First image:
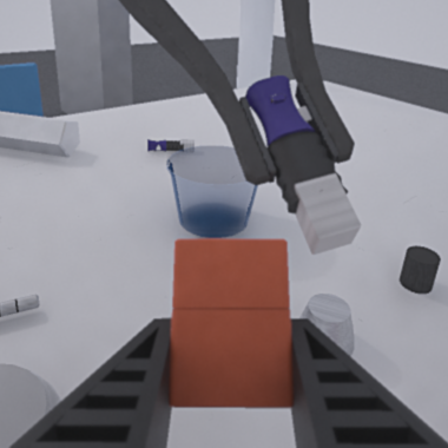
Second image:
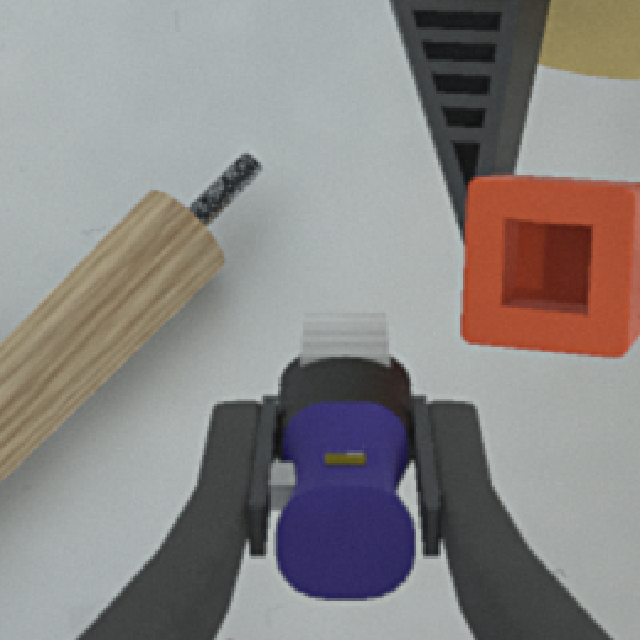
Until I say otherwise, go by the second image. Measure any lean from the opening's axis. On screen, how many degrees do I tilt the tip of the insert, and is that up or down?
14°, down
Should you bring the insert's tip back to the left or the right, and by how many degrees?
The right, 16°
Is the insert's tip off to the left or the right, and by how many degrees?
The left, 16°
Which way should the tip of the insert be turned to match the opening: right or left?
Right
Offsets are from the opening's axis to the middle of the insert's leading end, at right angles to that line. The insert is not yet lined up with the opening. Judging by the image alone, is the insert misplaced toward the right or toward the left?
Toward the left
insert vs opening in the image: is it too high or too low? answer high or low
low
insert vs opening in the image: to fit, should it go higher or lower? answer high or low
high
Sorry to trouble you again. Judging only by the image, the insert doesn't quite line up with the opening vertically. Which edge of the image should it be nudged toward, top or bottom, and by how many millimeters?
Top, 9.3 mm
